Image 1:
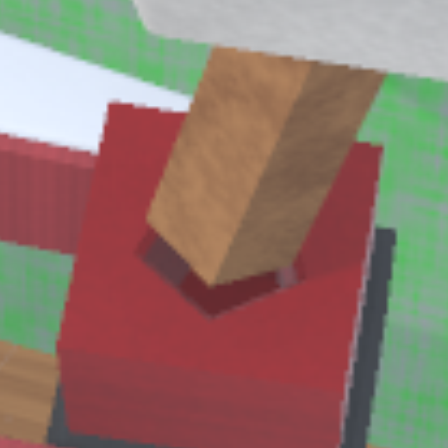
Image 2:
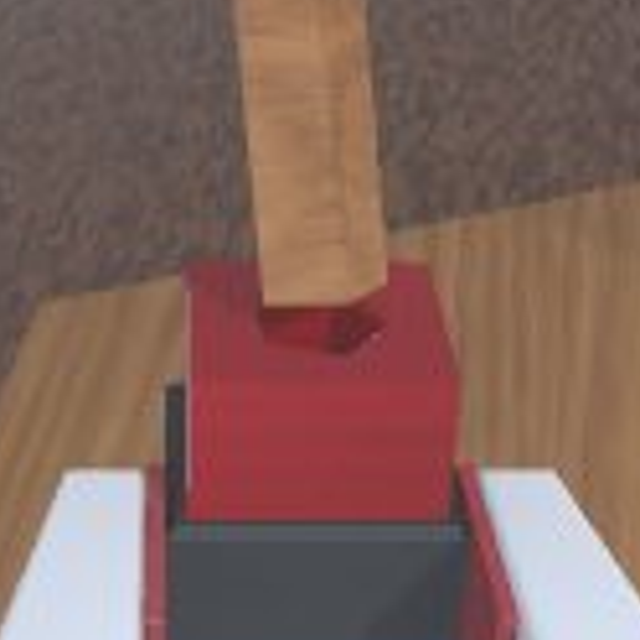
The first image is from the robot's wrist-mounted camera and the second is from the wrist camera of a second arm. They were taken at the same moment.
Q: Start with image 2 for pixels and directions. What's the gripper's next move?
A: Tilt the held peg's tail end 8° right and 14° toward the camera, pivoting on its tip. Then guide it straight in.
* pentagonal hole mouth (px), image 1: (224, 243)
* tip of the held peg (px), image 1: (222, 223)
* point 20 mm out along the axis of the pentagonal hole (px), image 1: (222, 43)
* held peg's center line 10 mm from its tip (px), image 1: (267, 122)
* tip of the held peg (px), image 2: (319, 290)
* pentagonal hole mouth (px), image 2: (316, 318)
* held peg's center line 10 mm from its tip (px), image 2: (306, 149)
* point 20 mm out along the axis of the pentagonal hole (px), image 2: (328, 50)
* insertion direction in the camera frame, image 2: [0.00, 0.90, 0.43]
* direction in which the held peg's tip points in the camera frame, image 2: [0.11, 0.98, 0.19]
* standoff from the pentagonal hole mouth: 2.3 mm
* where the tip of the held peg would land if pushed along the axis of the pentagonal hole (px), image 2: (317, 318)
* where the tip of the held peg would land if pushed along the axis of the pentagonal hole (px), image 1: (222, 244)
